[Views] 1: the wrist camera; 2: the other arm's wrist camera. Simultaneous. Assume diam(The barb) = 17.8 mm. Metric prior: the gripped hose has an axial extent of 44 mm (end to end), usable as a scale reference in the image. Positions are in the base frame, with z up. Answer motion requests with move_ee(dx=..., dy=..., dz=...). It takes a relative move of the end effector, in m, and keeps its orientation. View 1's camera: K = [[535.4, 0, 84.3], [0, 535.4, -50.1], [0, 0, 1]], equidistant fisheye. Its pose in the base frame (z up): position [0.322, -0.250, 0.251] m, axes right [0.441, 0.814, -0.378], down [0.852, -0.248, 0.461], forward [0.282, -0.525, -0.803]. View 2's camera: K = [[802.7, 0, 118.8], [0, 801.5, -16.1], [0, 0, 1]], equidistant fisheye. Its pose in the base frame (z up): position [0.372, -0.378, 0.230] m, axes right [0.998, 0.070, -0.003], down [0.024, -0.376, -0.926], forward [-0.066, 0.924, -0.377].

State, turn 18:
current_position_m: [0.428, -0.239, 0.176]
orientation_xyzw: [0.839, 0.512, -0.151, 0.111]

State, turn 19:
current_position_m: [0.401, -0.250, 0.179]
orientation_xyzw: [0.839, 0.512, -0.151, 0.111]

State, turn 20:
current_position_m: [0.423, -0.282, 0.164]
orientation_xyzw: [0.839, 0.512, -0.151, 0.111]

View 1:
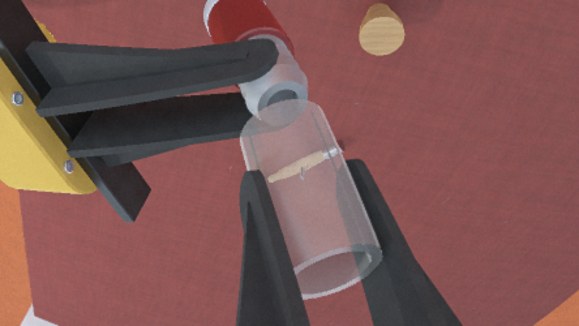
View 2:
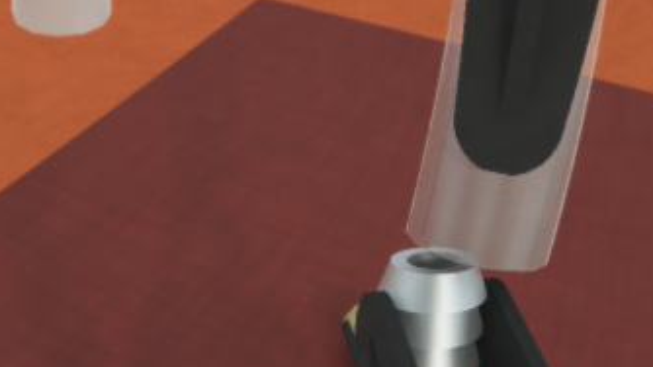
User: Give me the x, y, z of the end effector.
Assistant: [0.423, -0.282, 0.164]

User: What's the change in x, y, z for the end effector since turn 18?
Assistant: [-0.005, -0.043, -0.012]

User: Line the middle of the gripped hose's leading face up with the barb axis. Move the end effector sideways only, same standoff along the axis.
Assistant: move_ee(dx=-0.006, dy=0.002, dz=-0.001)
